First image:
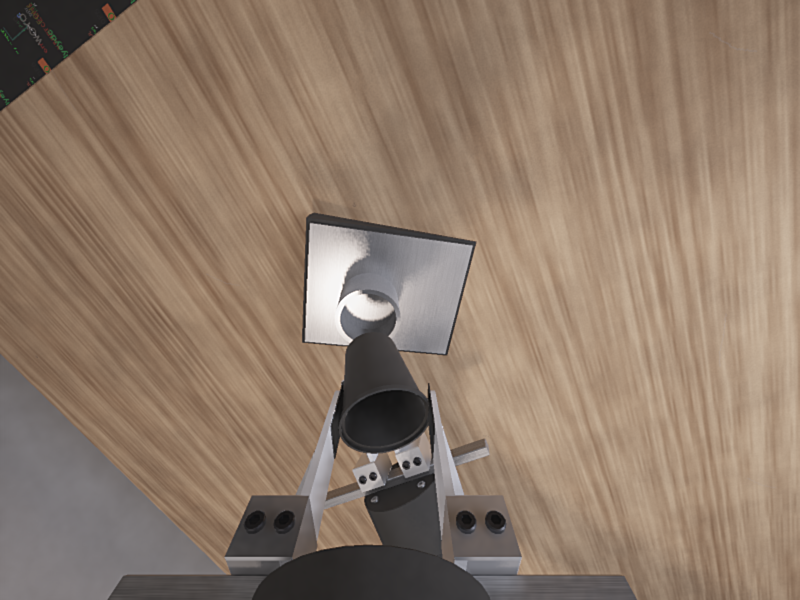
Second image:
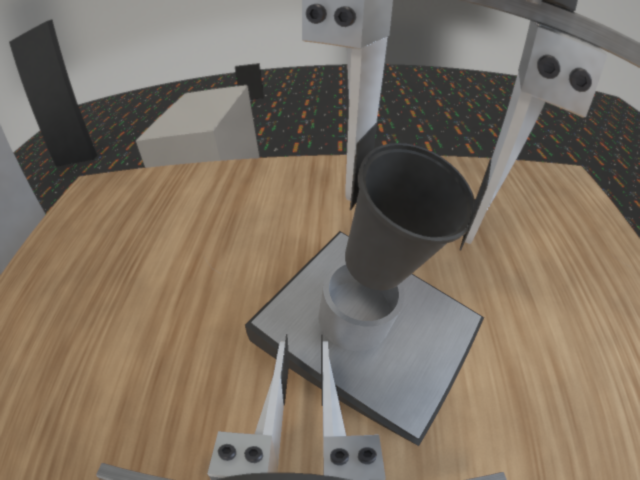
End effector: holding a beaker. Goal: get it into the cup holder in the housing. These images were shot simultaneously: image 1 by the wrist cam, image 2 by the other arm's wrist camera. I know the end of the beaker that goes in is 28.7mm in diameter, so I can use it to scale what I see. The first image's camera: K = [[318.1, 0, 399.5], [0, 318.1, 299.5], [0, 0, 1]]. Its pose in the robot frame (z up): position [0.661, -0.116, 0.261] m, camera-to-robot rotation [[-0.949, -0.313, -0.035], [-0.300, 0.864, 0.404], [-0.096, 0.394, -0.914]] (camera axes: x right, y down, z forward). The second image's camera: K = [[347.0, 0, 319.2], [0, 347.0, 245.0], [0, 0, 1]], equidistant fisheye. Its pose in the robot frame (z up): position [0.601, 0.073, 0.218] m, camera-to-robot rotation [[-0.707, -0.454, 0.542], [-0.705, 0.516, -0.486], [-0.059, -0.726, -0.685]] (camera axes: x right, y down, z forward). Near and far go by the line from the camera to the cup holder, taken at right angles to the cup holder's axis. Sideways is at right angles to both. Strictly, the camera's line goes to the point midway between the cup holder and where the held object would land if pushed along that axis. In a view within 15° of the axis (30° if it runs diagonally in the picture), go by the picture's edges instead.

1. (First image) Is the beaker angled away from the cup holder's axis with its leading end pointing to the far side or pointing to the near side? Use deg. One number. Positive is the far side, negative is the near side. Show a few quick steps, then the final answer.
Leading end at x=370, y=352
30 mm back along its center line: x=379, y=392
If it were straight, that would be at x=370, y=388
The difference has a component of 4.2 px to the far side
At about 1.64 px/mm, that's 4.2 / 1.64 = 2.6 mm
Its back end leans asin(2.6 / 30) = 5° that way, so its leading end points to the near side
Answer: -5
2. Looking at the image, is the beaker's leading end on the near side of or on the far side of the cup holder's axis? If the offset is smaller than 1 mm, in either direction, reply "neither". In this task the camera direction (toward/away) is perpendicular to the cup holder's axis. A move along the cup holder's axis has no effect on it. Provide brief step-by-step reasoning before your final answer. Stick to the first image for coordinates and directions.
The first image: leading end at x=370, y=352, cup holder at x=368, y=319
The second image: leading end at x=376, y=260, cup holder at x=364, y=289
Let g be the gap along the axis, d the offset away from the first image's camera, and s the offset to the right in the first image
s ≈ 2.0 mm
In the first image it looks 18.6 mm out along the axis: 0.47 g + 0.88 d - 0.01 s = 18.6
In the second image it looks 13.8 mm out along the axis: 0.58 g - 0.8 d - 0.16 s = 13.8
Solving: g = 30.8 mm, d = 4.7 mm
Answer: far side
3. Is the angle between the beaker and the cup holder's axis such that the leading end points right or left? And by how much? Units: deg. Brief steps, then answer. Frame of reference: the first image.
Leading end at x=370, y=352
30 mm back along its center line: x=379, y=392
If it were straight, that would be at x=370, y=388
The difference has a component of 9.3 px right
At about 2.08 px/mm, that's 9.3 / 2.08 = 4.5 mm
Its back end leans asin(4.5 / 30) = 9° that way, so its leading end points left
Answer: left, 9 deg
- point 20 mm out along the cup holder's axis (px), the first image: x=367, y=335
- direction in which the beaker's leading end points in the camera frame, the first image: [-0.22, -0.49, 0.84]
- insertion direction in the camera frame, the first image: [-0.08, -0.42, 0.90]
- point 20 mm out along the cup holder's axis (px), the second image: x=372, y=265
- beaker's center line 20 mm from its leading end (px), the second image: x=392, y=234
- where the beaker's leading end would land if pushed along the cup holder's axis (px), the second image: x=364, y=297
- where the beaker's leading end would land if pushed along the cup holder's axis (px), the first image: x=371, y=326
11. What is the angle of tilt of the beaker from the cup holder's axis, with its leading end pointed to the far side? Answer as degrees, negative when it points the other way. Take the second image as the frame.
7
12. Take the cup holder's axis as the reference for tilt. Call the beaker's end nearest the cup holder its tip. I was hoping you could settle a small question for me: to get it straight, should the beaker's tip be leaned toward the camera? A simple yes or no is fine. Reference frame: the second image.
Yes
